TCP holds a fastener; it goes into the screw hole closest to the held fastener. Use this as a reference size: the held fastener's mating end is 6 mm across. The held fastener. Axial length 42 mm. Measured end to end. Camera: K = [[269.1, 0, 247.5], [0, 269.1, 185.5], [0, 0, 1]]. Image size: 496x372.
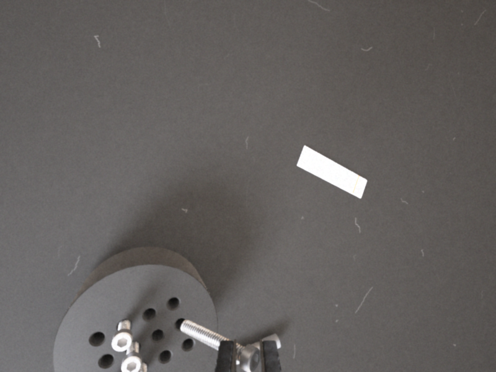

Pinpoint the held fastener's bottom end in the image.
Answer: [184, 325]

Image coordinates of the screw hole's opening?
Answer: [173, 303]

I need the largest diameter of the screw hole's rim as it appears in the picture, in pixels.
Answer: 13

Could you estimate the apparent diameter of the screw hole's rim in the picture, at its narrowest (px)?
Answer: 11

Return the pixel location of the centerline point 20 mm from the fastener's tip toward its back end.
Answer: [215, 340]

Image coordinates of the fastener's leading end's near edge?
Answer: [184, 320]

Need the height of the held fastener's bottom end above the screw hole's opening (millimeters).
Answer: 25.7

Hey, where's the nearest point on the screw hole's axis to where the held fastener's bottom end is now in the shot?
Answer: [178, 326]

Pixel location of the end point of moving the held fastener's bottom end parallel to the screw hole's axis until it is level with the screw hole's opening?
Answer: [178, 303]

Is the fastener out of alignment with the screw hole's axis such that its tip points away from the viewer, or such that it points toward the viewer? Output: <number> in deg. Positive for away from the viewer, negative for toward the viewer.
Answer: -11

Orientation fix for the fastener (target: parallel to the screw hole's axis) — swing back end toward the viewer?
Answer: Yes

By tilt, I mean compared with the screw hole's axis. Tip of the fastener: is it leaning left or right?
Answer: Left.

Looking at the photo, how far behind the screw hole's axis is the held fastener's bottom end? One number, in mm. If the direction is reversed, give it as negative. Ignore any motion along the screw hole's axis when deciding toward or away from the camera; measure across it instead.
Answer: 0.9

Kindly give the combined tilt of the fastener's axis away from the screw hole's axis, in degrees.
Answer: 35
